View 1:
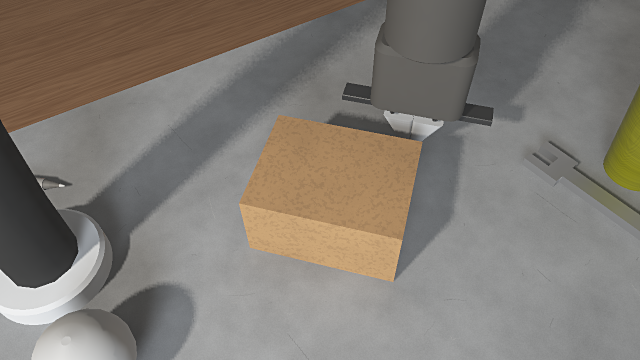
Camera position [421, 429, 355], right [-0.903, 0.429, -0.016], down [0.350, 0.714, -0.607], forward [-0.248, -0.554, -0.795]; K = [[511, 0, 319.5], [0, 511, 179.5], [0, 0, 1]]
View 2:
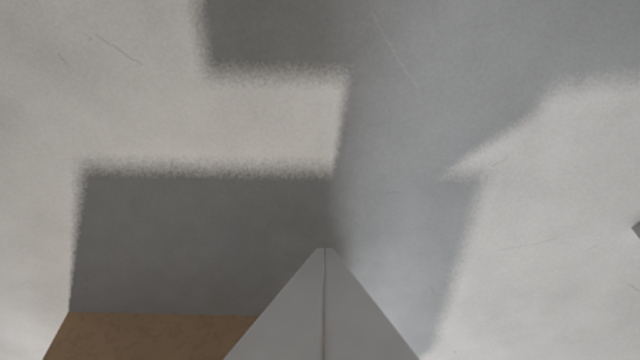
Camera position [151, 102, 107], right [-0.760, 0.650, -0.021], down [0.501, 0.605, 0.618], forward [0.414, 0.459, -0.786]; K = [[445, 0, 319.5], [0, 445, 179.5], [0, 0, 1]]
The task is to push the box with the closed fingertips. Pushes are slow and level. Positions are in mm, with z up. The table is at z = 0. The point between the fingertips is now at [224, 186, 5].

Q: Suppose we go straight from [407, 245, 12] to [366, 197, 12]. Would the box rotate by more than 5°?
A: Yes
